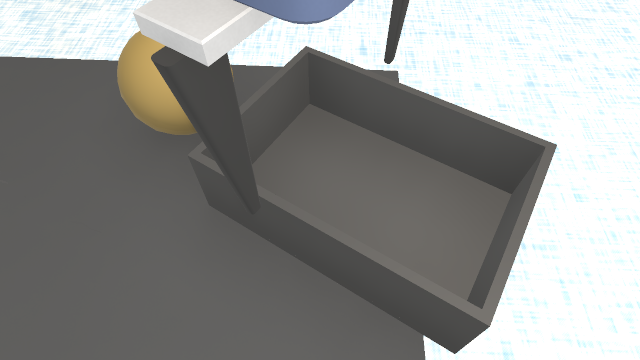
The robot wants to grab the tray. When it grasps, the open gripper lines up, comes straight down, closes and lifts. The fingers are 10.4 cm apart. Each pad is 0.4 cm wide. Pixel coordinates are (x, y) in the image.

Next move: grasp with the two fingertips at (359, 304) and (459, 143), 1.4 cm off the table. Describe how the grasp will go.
It's held firmly, and lifts cleanly.
